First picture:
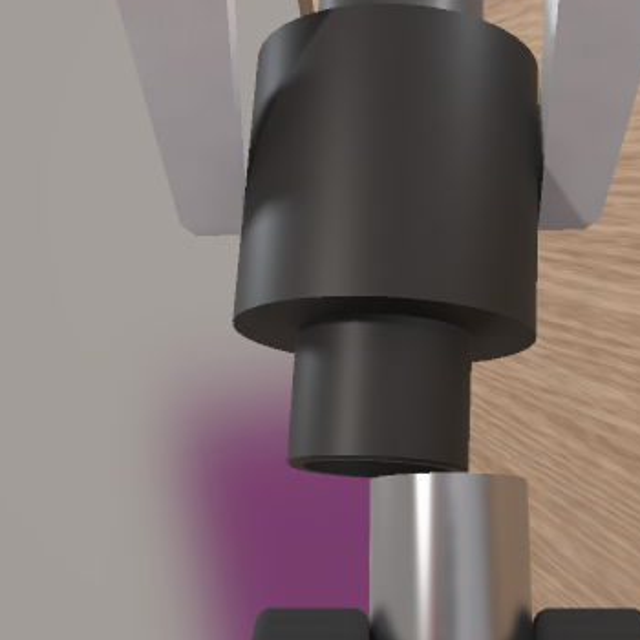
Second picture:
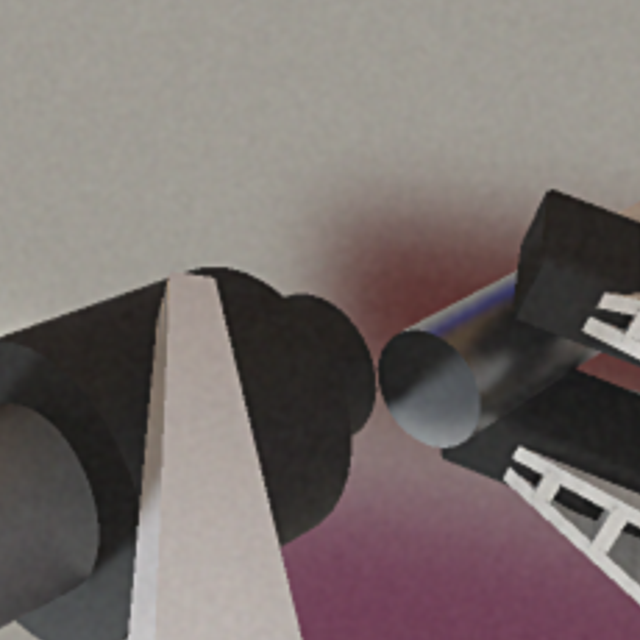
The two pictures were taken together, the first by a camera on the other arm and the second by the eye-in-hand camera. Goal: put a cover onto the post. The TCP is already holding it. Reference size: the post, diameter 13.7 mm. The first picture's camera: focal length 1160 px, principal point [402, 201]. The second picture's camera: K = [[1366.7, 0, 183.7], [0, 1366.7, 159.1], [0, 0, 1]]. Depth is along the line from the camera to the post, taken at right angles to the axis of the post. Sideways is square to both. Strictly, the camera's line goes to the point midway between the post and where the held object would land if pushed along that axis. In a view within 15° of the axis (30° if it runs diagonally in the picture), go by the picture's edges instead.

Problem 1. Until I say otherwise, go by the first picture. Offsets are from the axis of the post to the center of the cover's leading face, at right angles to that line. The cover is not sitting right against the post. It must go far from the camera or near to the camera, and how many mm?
Near to the camera, by 12.6 mm.

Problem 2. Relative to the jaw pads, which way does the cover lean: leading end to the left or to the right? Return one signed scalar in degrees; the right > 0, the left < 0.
-4

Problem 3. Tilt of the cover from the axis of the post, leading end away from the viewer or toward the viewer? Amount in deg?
Toward, 1°

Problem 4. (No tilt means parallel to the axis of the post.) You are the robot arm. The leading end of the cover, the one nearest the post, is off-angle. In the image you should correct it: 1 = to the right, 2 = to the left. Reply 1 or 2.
1

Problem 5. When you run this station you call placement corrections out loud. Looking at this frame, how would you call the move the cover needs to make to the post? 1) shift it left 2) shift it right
2

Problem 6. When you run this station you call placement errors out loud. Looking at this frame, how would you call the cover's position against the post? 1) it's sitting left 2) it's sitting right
1
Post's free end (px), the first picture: [448, 480]
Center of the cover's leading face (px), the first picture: [377, 469]
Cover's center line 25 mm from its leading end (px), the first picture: [390, 226]
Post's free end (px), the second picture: [427, 388]
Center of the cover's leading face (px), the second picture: [316, 367]
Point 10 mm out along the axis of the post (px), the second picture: [372, 421]
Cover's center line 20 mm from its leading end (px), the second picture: [198, 421]
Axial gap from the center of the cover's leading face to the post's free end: 2.1 mm
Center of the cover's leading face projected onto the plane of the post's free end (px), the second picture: [327, 361]
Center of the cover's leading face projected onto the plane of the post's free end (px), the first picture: [377, 492]
